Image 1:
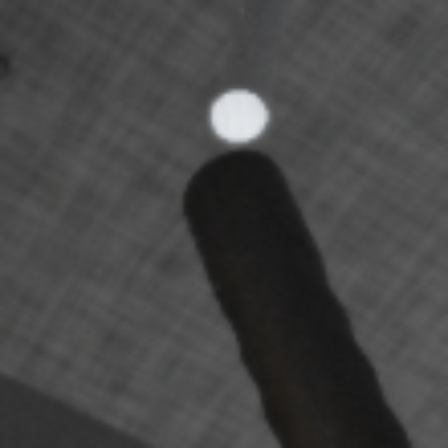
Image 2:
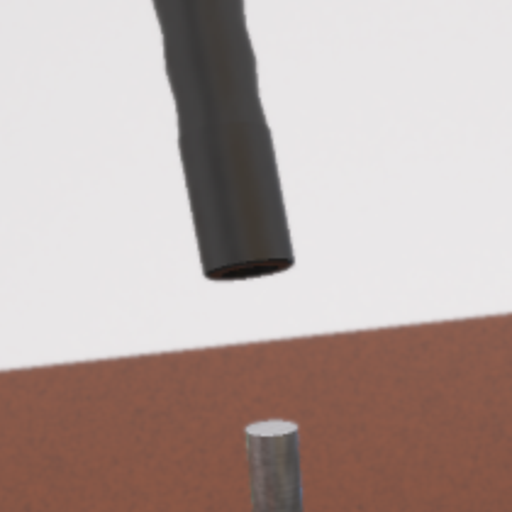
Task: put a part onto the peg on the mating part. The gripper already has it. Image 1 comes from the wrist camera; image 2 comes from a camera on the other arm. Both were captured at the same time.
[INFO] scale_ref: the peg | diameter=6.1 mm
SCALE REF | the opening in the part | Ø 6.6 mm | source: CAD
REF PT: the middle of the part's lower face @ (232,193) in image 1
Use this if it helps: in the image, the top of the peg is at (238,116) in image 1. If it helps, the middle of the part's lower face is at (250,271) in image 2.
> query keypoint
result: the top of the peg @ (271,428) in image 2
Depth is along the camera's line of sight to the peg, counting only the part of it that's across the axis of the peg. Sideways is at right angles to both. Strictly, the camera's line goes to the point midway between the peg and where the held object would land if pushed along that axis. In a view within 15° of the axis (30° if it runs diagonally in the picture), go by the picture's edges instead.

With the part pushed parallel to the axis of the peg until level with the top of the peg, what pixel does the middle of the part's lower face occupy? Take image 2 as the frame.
(262,427)

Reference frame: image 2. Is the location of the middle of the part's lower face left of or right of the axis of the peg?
left

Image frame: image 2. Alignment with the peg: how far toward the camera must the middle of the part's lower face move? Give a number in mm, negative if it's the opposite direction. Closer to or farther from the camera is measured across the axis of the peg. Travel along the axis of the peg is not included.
0.7

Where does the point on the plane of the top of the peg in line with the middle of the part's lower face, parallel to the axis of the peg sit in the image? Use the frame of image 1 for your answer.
(249,113)

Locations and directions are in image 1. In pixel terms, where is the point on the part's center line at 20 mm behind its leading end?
(286,319)

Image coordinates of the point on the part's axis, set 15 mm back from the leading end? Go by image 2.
(224,136)

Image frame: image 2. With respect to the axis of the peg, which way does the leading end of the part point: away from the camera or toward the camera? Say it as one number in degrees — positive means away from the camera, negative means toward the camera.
-19

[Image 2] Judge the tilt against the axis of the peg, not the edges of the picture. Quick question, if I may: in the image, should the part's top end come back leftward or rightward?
It should come back 6° rightward.

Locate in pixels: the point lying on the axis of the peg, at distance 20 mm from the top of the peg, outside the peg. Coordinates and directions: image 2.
(258,255)

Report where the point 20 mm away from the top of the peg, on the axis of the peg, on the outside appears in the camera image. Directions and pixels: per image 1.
(218,206)

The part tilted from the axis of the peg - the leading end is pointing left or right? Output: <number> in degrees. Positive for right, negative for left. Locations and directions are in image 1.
-20

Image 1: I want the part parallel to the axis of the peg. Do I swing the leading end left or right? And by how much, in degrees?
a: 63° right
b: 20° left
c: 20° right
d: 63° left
c
